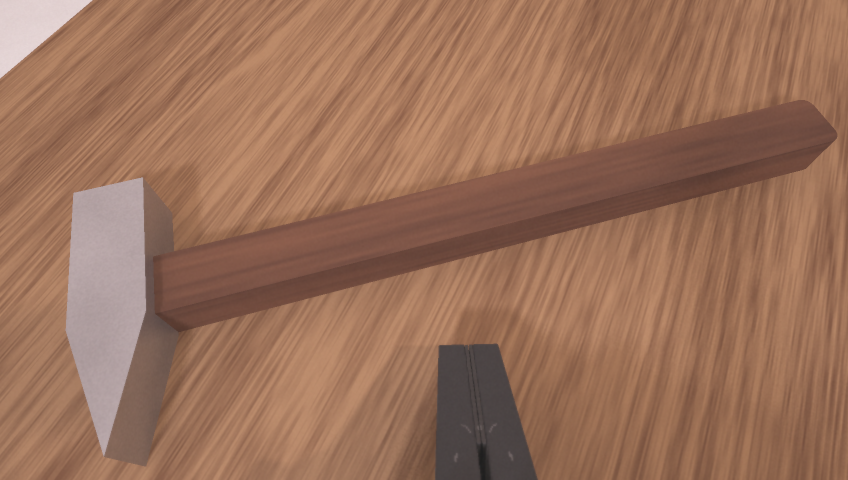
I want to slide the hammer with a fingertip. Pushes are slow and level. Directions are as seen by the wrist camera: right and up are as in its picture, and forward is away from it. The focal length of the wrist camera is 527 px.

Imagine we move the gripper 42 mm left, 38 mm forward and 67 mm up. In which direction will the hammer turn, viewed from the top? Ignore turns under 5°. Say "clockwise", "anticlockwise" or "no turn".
anticlockwise
